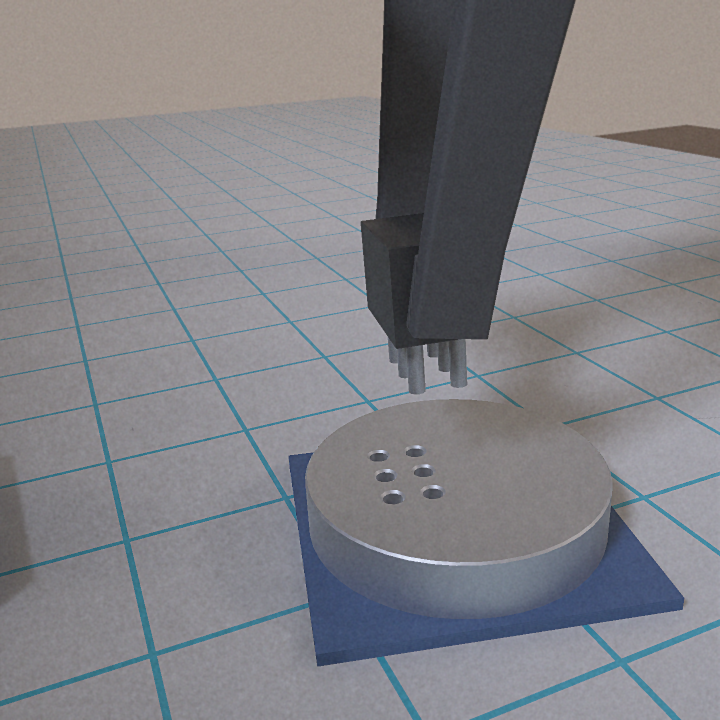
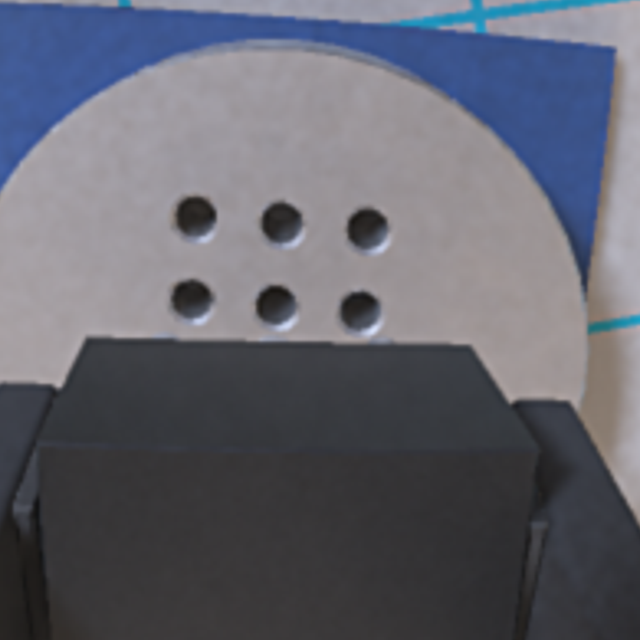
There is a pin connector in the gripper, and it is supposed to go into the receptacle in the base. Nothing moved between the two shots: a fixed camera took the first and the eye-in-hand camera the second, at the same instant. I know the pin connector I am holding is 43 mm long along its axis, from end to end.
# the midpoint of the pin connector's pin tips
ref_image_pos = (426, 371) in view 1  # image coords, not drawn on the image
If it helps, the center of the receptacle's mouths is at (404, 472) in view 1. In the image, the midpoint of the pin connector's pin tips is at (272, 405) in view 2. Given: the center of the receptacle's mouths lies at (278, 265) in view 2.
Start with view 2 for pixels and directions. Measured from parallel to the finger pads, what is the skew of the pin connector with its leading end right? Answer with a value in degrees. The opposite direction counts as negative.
-3
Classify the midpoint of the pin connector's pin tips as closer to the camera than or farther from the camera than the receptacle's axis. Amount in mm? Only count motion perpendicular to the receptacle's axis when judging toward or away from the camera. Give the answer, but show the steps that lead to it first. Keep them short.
View 2: leading end at (272, 405), receptacle at (278, 265)
View 1: leading end at (426, 371), receptacle at (404, 472)
Let g be the gap along the axis, d the offset away from view 2's camera, and s the offset to the right in view 2
s ≈ 0.3 mm
In view 2 it looks 15.7 mm out along the axis: 0.25 g + 0.97 d = 15.7
In view 1 it looks 29.0 mm out along the axis: 0.84 g + 0.1 d + 0.52 s = 29.0
Solving: g = 33.4 mm, d = 7.6 mm
Answer: 7.6 mm farther
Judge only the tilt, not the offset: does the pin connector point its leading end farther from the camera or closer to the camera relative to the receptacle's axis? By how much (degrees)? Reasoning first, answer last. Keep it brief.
If it were straight, the pin connector would be seen about 22° from end-on
It's seen about 20° from end-on
Its rear end leans 22 - 20 = 2° closer to the camera, so its leading end points farther from the camera
Answer: 2° farther
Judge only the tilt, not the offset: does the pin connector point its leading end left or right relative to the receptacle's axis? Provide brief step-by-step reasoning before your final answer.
Leading end at (272, 405)
30 mm back along its center line: (280, 525)
If it were straight, that would be at (264, 534)
The difference has a component of 15.0 px right
At about 11.53 px/mm, that's 15.0 / 11.53 = 1.3 mm
Its rear end leans asin(1.3 / 30) = 2° that way, so its leading end points left
Answer: left
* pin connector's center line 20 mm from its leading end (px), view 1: (422, 306)
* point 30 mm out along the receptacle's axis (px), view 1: (401, 385)
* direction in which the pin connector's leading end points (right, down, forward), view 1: [0.09, 0.93, 0.37]
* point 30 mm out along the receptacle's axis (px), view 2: (274, 333)
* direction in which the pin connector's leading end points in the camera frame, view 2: [-0.05, -0.21, 0.98]
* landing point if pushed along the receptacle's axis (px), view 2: (277, 317)
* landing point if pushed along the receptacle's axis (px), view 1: (428, 469)
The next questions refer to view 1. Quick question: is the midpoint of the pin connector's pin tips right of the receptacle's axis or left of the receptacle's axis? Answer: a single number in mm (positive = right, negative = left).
7.3
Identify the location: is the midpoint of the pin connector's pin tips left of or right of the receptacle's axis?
right
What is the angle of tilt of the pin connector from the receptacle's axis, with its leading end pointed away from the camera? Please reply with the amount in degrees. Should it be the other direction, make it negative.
-2
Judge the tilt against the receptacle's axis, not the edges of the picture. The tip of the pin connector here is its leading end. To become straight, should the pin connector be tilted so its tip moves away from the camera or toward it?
It should be tilted so its tip moves away from the camera.
